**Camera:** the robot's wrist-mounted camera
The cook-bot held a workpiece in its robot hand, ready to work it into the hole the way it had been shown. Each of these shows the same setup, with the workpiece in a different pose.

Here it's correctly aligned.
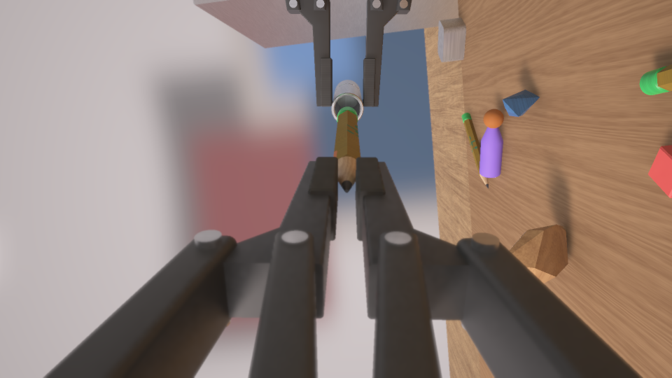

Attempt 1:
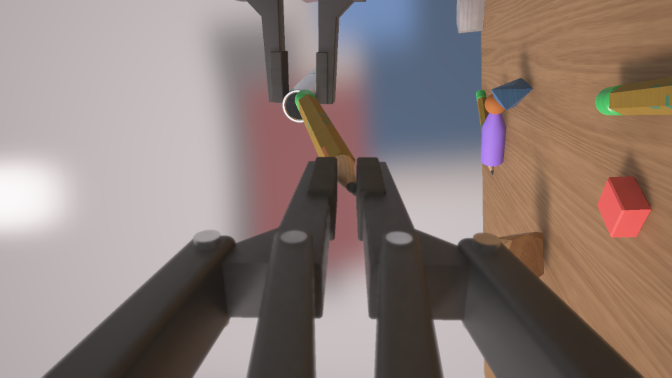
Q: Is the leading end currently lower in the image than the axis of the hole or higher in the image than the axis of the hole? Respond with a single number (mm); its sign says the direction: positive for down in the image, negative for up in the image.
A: -7
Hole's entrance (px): (298, 106)
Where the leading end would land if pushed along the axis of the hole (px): (309, 93)

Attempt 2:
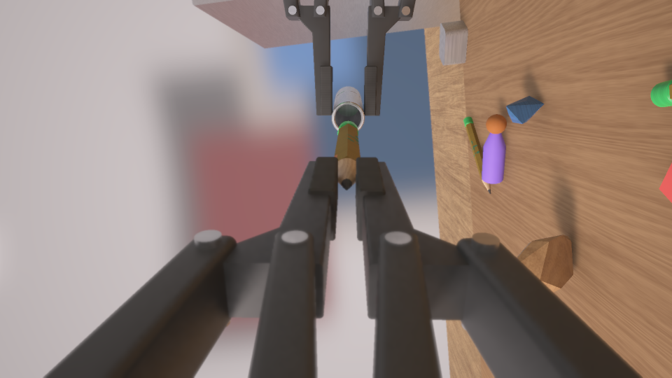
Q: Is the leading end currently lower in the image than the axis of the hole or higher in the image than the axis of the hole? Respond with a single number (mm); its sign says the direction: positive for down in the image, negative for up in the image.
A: +4
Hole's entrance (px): (348, 118)
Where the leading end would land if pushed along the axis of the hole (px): (348, 124)

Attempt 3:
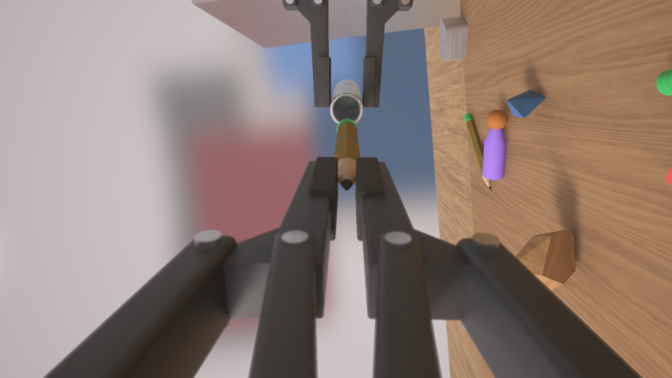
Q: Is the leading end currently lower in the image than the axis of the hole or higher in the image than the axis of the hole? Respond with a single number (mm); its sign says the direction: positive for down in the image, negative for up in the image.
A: +8
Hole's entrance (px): (346, 109)
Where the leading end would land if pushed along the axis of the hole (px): (347, 123)

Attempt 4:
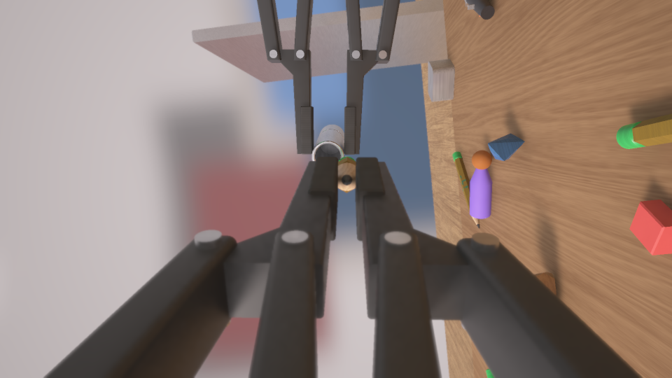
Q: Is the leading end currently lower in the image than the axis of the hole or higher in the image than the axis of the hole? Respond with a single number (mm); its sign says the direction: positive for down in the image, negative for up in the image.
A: +2
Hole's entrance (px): (327, 156)
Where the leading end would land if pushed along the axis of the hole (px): (347, 160)

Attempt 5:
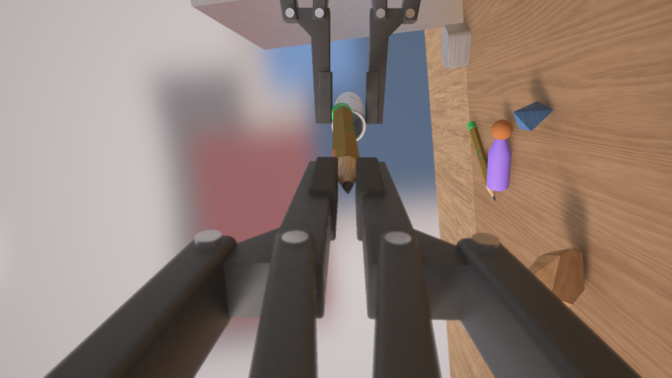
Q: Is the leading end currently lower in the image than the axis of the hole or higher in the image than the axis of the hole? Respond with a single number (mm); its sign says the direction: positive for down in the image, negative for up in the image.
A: -8
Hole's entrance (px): (348, 126)
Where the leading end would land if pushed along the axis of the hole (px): (341, 111)

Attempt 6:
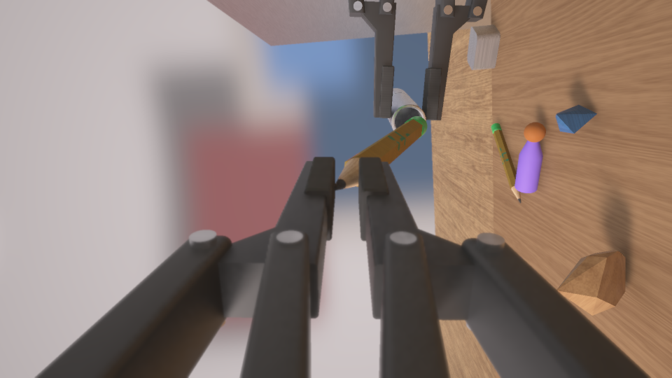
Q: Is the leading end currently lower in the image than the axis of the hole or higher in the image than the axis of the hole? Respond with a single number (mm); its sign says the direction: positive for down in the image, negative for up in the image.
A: 0
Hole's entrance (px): (408, 121)
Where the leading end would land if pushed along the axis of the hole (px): (414, 122)

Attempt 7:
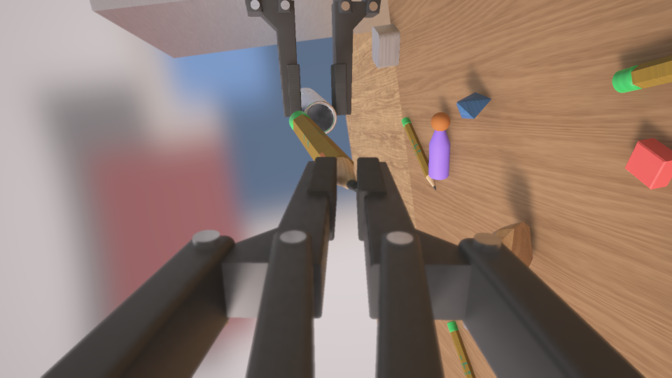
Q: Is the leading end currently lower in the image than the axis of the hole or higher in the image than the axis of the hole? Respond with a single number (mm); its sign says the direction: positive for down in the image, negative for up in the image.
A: 0
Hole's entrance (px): (319, 118)
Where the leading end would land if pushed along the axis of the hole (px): (298, 119)
